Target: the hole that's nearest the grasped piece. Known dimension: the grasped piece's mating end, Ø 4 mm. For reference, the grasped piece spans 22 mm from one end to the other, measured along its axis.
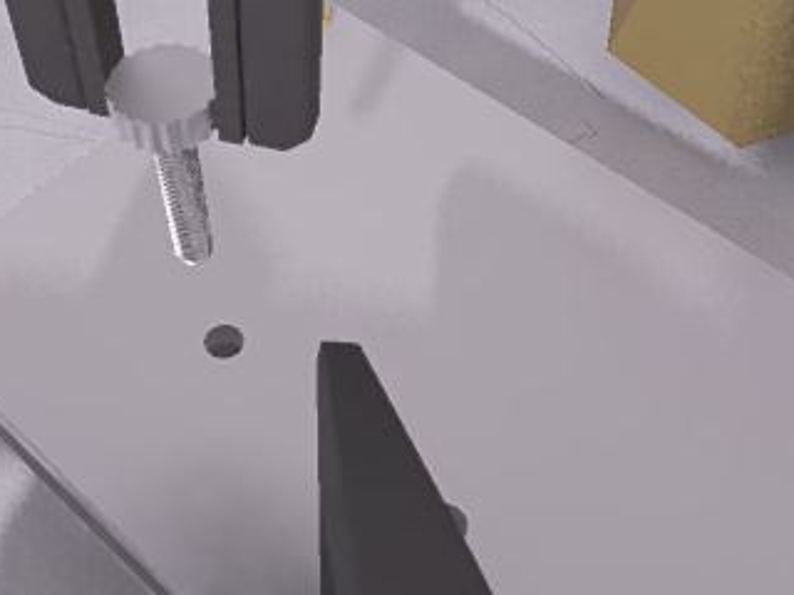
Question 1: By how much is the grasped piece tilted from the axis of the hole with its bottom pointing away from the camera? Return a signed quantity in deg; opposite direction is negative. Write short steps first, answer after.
Bottom at x=193, y=249
20 mm back along its center line: x=165, y=98
If it were straight, that would be at x=171, y=101
The difference has a component of 4.1 px away from the camera
At about 8.67 px/mm, that's 4.1 / 8.67 = 0.5 mm
Its top leans asin(0.5 / 20) = 1° that way, so its bottom points towards the camera
Answer: -1
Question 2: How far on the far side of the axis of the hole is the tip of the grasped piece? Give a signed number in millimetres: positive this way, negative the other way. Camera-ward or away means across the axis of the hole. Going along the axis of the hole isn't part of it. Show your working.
Bottom at x=193, y=249, hole at x=224, y=341
Gap along the axis ≈ 28.6 mm
Pushed straight in, it lands at x=215, y=392
Its miss has a component of 49.2 px towards the camera
Scale that way ≈ 6.9 px/mm
Offset = 49.2 / 6.9 = 7.1 mm
Answer: -7.1
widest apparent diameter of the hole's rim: 40 px
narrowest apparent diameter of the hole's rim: 34 px
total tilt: 2 degrees
